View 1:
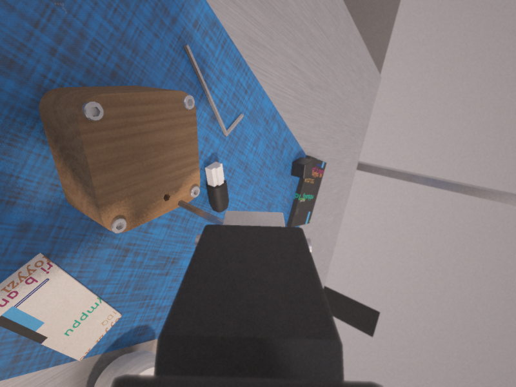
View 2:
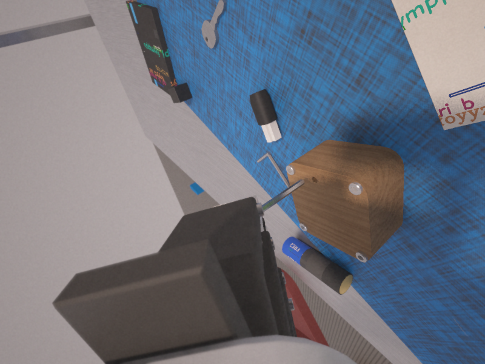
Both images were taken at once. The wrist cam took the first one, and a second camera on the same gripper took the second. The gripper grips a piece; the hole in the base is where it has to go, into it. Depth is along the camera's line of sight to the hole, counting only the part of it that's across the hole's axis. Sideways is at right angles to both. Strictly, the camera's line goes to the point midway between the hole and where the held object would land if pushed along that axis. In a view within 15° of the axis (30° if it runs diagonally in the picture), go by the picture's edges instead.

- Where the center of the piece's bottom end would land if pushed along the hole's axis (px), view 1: (171, 199)
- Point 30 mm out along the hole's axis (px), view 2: (277, 207)
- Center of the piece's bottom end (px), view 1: (180, 203)
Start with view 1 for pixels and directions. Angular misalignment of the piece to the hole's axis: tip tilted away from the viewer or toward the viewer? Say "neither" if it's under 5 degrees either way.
neither
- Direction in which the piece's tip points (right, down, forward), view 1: [-0.82, -0.31, 0.49]
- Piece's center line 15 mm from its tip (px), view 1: (201, 213)
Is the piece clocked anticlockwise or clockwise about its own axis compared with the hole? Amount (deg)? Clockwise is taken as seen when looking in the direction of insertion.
Hard to tell from this view: somewhere between 7 degrees clockwise and 32 degrees anticlockwise. A closer look or another angle would help.
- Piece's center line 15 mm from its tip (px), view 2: (284, 194)
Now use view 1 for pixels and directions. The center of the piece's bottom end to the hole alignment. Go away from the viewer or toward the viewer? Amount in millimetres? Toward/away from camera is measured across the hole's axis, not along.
3 mm toward
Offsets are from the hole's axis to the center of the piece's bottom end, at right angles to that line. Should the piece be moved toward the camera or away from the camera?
toward the camera
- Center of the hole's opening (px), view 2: (314, 179)
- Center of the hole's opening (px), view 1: (167, 197)
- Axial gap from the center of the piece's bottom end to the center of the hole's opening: 7 mm
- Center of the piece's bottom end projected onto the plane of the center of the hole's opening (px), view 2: (310, 175)
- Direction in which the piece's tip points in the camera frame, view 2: [0.79, -0.46, 0.42]
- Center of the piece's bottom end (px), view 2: (302, 181)
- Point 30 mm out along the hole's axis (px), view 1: (210, 216)
